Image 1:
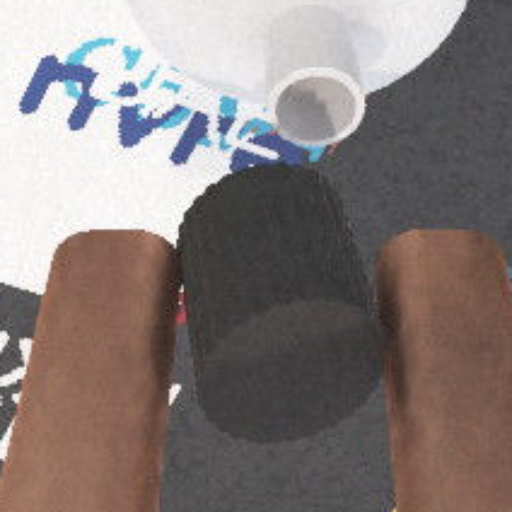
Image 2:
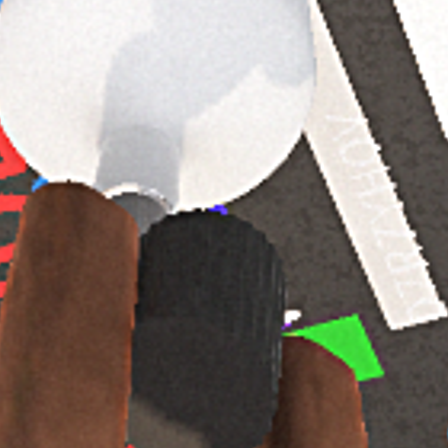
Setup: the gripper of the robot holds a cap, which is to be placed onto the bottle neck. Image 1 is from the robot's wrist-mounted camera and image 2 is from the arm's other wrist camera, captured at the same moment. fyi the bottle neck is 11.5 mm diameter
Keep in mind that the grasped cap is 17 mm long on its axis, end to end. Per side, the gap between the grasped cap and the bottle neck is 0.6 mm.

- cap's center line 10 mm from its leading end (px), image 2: (195, 341)
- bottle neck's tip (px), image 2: (131, 221)
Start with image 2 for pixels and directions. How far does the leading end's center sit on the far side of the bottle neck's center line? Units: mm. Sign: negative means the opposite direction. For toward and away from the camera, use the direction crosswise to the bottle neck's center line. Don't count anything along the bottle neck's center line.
-1.9
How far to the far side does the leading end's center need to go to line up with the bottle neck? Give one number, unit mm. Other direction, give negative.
1.9
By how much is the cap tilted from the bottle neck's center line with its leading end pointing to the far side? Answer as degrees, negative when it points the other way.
6
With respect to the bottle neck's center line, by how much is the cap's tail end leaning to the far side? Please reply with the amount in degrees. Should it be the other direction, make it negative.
-6
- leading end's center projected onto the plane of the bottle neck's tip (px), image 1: (258, 162)
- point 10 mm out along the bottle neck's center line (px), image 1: (323, 175)
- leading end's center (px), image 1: (261, 229)
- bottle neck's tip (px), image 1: (316, 108)
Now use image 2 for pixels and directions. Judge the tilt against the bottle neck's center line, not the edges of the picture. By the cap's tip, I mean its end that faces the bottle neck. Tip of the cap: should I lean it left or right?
Left.
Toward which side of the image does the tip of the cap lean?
Right
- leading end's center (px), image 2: (208, 277)
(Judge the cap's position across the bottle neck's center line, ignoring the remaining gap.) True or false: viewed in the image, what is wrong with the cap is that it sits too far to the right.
True
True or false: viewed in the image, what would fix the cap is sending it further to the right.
False
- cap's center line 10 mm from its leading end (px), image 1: (279, 308)
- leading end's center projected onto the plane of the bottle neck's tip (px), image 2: (210, 216)
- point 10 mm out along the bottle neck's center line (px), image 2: (123, 284)
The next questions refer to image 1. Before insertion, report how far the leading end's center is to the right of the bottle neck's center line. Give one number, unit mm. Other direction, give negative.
-7.1
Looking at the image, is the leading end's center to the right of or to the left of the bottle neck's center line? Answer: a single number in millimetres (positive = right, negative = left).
-7.1
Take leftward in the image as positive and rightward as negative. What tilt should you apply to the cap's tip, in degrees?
-9°
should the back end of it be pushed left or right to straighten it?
left
